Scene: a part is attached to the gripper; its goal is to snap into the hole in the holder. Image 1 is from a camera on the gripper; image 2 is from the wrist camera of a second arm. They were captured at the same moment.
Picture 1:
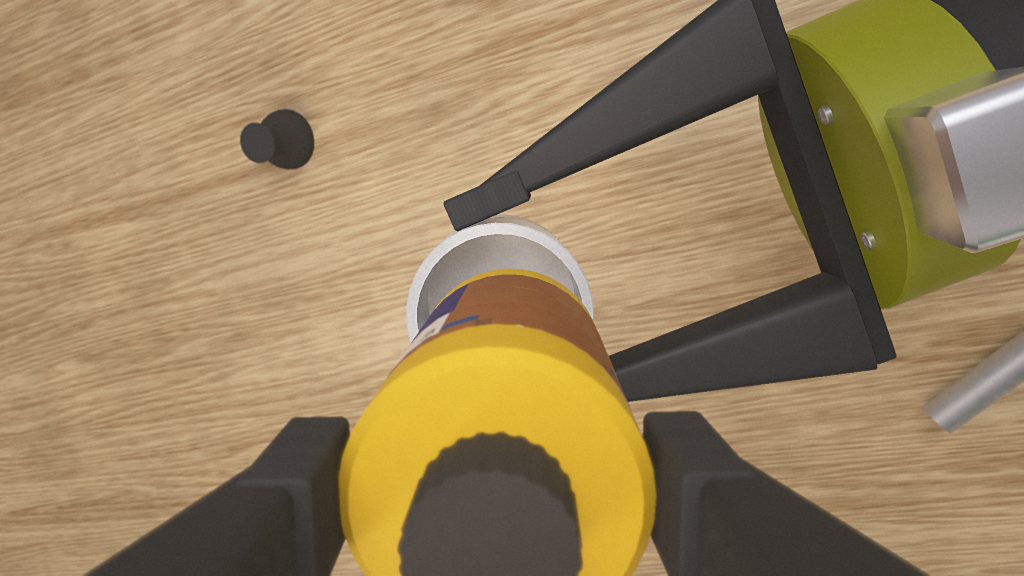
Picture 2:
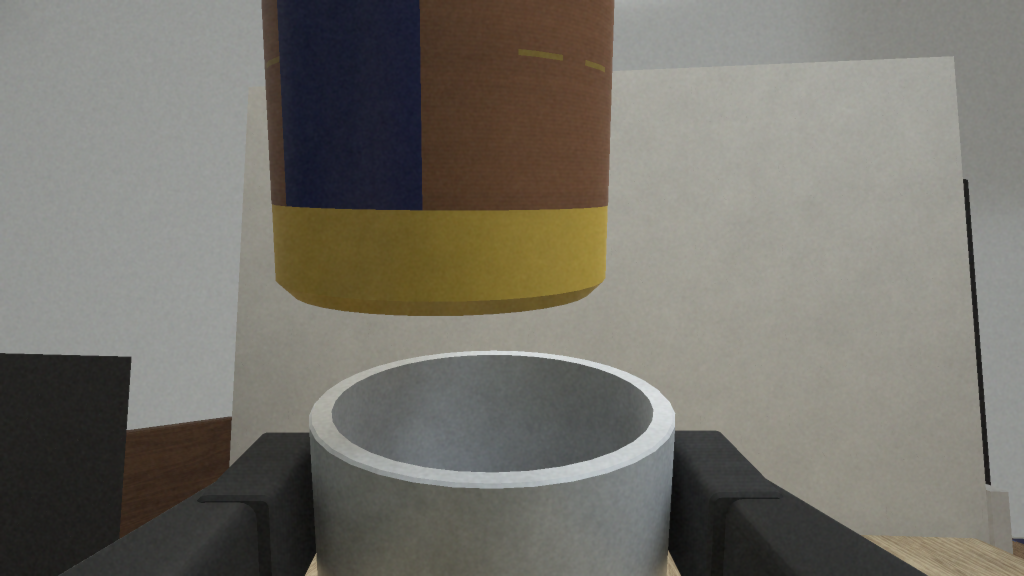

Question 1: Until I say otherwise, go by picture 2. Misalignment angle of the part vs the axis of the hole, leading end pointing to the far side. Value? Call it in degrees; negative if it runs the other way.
-2
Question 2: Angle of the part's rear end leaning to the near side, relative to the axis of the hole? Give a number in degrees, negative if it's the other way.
-2
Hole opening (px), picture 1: (500, 317)
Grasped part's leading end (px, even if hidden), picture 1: (511, 355)
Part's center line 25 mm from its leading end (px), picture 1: (507, 386)
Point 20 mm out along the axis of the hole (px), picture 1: (499, 333)
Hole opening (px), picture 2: (493, 400)
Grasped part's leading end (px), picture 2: (444, 287)
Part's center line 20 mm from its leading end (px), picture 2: (443, 142)
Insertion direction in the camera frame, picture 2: [-0.01, 0.98, 0.20]
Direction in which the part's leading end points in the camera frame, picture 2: [-0.01, 0.99, 0.16]
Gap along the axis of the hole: 16.9 mm
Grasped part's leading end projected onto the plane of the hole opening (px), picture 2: (446, 400)
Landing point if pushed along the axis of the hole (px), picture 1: (510, 339)
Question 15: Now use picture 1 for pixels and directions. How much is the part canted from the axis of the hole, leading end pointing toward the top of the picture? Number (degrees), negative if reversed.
1
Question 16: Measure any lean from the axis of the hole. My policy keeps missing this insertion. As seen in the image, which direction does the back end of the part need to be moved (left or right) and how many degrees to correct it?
Right, 2 degrees
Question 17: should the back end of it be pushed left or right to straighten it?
right
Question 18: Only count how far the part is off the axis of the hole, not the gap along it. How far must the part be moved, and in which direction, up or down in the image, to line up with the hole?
6.3 mm up
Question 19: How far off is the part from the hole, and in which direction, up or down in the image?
6.3 mm down
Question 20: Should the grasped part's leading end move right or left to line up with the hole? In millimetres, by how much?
2.9 mm left
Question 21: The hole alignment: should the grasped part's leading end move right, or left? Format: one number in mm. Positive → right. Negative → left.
-2.9
